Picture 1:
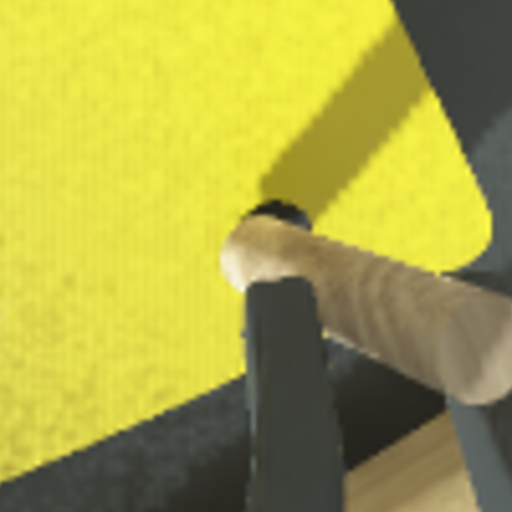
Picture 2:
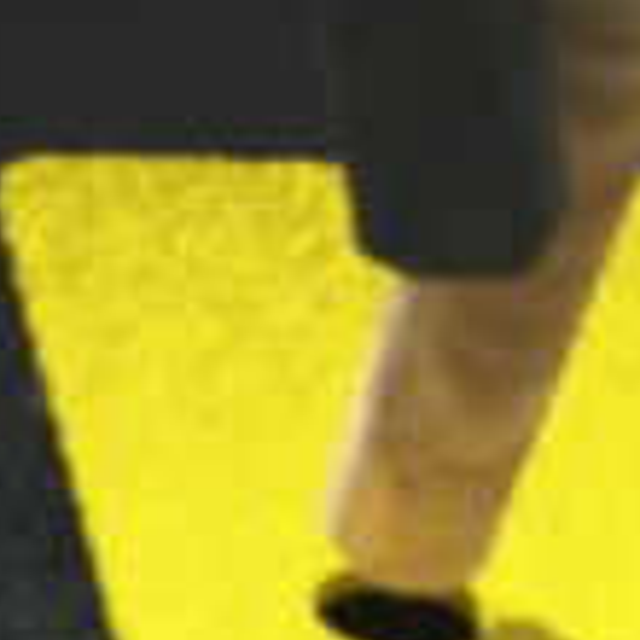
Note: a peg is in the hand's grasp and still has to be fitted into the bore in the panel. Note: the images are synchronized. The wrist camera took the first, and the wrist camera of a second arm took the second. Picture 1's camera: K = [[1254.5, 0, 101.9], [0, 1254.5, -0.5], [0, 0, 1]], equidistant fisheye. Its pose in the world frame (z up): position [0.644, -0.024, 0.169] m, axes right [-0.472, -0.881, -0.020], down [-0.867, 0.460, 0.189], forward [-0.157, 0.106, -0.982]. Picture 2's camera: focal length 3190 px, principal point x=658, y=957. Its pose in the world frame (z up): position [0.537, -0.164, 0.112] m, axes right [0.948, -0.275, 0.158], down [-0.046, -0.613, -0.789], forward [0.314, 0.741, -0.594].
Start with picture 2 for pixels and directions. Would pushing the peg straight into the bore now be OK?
No. Swing the peg's rear end 8.5° left and 18.8° farther from the camera, pivoting on its tip. Shift the peg 0.26 cm closer to the camera. Then slide it straight in.
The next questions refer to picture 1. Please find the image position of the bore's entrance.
x=274, y=237
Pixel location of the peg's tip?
x=258, y=255
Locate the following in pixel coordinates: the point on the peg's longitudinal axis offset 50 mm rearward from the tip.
x=464, y=341
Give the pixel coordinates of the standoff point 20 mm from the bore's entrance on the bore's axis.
x=293, y=301
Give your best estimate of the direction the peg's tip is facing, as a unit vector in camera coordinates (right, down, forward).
[-0.26, 0.03, 0.96]
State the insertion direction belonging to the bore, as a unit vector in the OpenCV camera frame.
[0.02, -0.19, 0.98]
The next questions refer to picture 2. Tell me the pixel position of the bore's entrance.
x=401, y=609
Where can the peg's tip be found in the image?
x=408, y=524
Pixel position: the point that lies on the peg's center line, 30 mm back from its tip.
x=547, y=138
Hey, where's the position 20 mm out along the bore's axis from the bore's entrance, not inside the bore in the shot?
x=442, y=290
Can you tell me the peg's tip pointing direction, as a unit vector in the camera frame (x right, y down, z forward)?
[-0.29, 0.53, 0.80]
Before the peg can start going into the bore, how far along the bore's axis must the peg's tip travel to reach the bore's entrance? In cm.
0.41 cm
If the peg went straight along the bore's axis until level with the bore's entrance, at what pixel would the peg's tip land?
x=400, y=586
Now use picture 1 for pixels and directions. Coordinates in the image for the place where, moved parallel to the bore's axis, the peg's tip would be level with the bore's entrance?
x=255, y=243
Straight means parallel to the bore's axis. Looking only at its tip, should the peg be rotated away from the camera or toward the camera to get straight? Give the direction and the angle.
Toward the camera, 7.4°
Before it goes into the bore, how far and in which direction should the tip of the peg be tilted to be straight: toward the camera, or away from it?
7.4° toward the camera
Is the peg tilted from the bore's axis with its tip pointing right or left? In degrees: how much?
left, 19.2°
